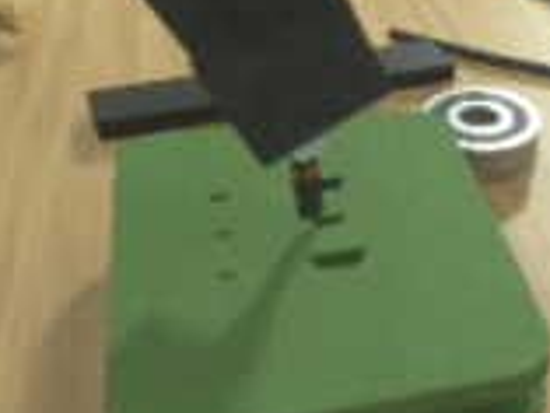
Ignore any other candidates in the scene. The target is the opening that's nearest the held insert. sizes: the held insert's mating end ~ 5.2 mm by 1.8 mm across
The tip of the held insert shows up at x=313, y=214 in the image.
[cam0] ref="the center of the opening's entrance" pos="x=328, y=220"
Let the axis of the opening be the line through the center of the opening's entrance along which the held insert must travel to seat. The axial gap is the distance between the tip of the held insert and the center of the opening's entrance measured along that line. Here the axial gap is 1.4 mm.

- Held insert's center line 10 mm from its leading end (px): x=306, y=162
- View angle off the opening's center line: 53°
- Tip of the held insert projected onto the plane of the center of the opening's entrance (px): x=314, y=221
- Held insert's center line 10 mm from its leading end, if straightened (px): x=307, y=165
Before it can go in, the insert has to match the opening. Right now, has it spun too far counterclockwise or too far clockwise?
counterclockwise
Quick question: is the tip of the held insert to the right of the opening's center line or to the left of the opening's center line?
Left
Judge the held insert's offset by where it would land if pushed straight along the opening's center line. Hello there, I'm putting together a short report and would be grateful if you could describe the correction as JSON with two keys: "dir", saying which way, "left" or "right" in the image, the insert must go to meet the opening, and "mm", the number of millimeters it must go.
{"dir": "right", "mm": 2.3}
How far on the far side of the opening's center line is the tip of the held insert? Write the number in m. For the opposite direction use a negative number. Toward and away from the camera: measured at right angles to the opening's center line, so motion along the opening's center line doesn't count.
0.0000
